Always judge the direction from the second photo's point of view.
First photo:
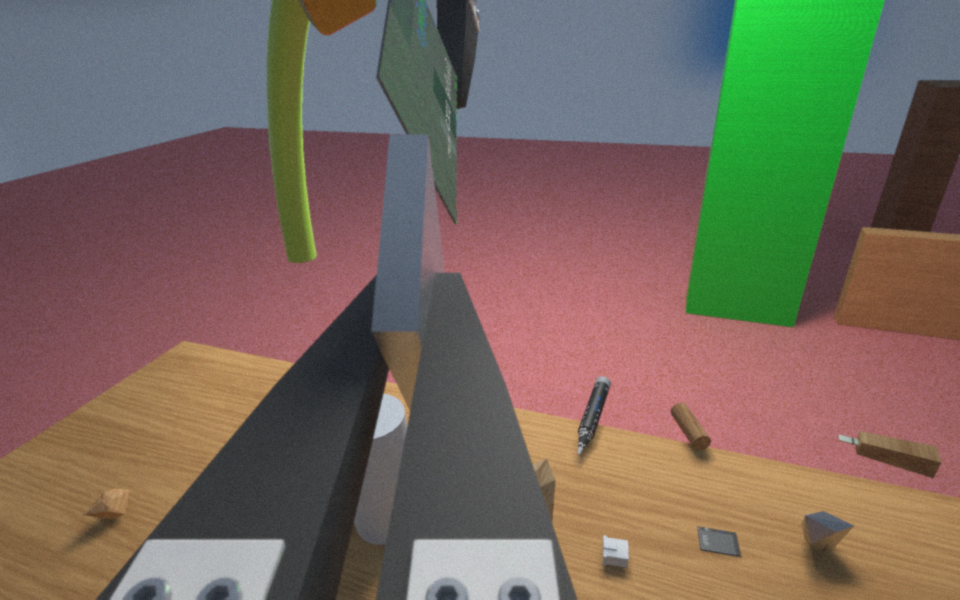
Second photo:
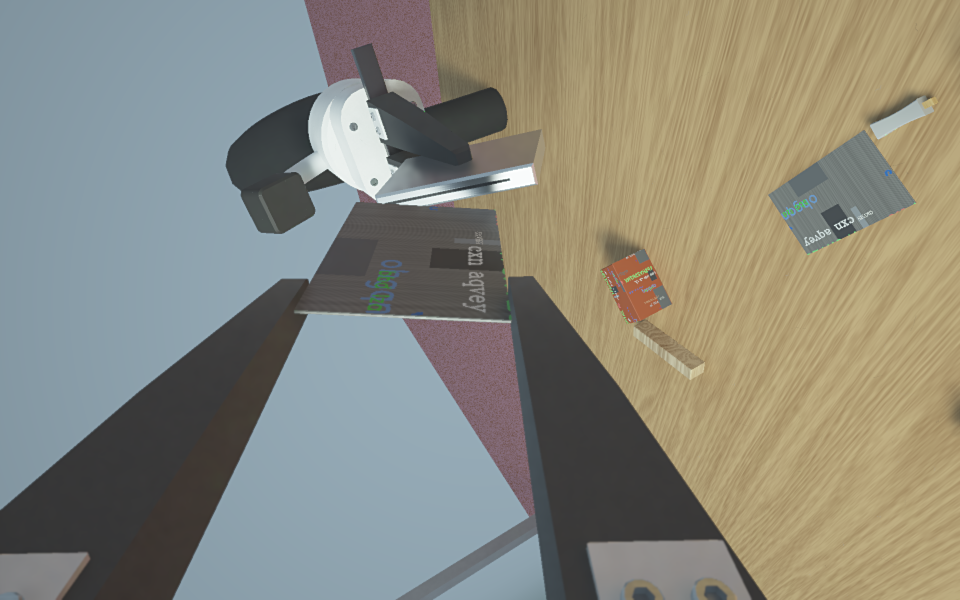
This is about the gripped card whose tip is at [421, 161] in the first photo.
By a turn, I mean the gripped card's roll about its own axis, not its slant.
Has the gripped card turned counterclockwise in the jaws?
no

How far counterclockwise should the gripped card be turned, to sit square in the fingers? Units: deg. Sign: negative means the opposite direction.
+4
